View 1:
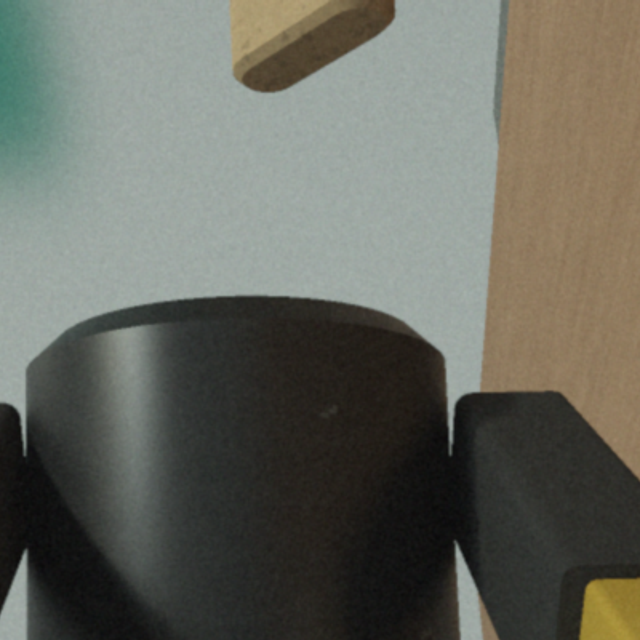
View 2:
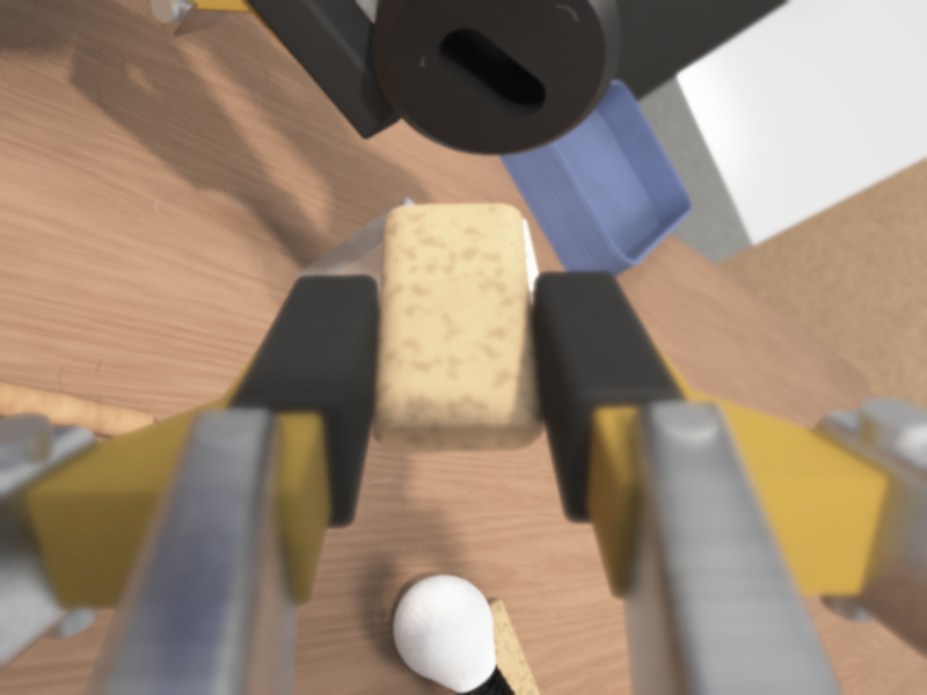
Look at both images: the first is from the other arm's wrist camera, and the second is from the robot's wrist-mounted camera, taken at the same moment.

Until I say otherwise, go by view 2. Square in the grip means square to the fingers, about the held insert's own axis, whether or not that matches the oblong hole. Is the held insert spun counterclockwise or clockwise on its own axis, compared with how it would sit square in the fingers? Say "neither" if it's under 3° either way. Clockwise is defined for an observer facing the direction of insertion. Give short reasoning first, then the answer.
Across its tip, its midline runs from (391, 221) to (515, 219)
Square in the fingers, that would run from (391, 221) to (515, 219)
So it's rolled about 0°
Final answer: neither
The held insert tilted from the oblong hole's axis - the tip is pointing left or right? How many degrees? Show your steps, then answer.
Tip at (453, 220)
30 mm back along its center line: (457, 412)
If it were straight, that would be at (451, 412)
The difference has a component of 6.7 px right
At about 9.21 px/mm, that's 6.7 / 9.21 = 0.7 mm
Its tail end leans asin(0.7 / 30) = 1° that way, so its tip points left
Final answer: 1° left
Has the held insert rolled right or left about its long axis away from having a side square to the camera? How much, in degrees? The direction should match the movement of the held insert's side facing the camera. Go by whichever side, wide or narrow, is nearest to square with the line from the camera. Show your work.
Across its tip, its midline runs from (391, 221) to (515, 219)
Square to the camera, that would run from (391, 221) to (515, 218)
So it's rolled about 0°
Final answer: 0°
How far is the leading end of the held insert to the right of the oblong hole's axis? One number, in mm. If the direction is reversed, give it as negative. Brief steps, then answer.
Tip at (453, 220), oblong hole at (493, 75)
Gap along the axis ≈ 27.4 mm
Pushed straight in, it lands at (455, 95)
Its miss has a component of 38.1 px left
Scale that way ≈ 6.63 px/mm
Offset = 38.1 / 6.63 = 5.7 mm
Final answer: -5.7
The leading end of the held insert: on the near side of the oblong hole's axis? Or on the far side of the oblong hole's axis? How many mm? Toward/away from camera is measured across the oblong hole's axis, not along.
3.4 mm to the far side
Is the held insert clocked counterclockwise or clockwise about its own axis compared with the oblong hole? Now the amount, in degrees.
41° counterclockwise
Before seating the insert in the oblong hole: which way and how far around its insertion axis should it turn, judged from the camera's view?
clockwise 41°
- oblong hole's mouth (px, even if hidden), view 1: (250, 351)
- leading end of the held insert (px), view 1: (311, 53)
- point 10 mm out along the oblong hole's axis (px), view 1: (247, 244)
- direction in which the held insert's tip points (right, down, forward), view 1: [0.04, 0.99, -0.15]
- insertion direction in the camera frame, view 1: [0.03, 0.99, -0.13]
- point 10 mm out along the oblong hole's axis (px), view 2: (494, 116)
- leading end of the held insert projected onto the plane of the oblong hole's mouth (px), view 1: (322, 343)
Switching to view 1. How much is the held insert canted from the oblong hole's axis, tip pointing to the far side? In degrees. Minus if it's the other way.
-1
